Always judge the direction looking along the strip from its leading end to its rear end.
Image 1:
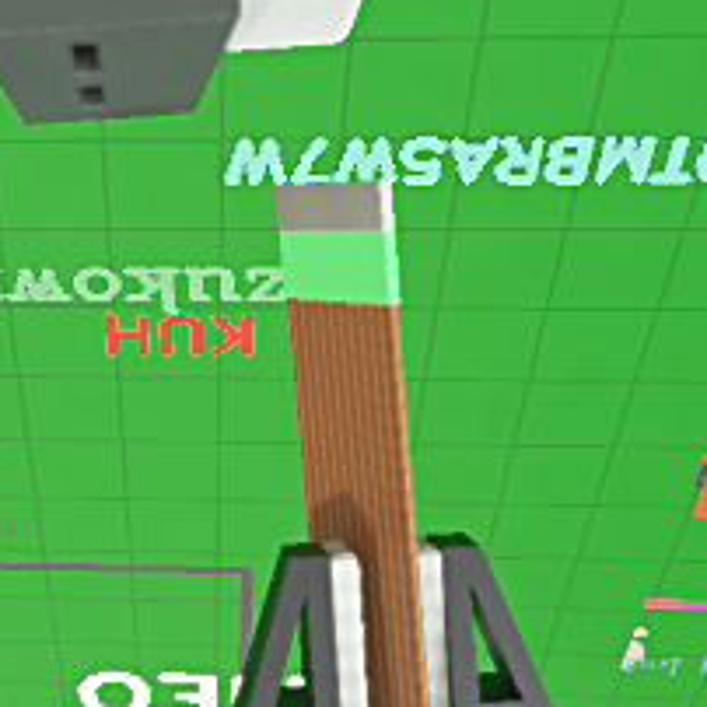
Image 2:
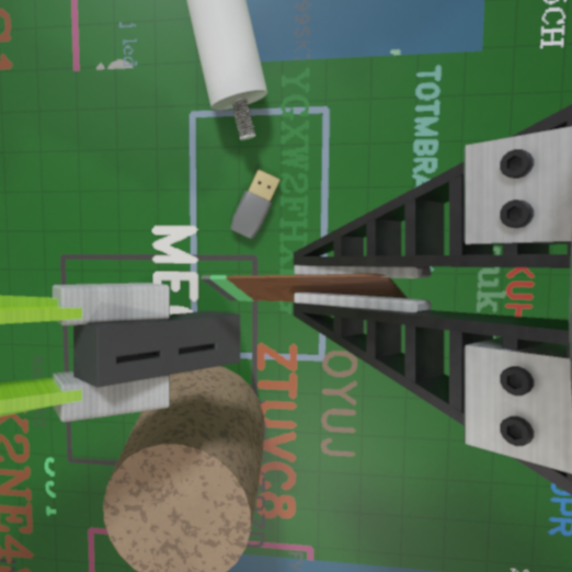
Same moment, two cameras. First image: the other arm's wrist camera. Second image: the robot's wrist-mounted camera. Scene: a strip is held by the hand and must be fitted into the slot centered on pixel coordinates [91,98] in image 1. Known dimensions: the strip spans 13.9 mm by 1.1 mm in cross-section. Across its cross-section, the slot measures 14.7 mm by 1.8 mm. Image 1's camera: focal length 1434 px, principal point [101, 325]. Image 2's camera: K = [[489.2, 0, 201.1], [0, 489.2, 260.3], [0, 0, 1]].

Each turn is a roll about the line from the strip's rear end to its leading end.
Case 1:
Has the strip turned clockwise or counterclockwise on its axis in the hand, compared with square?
counterclockwise
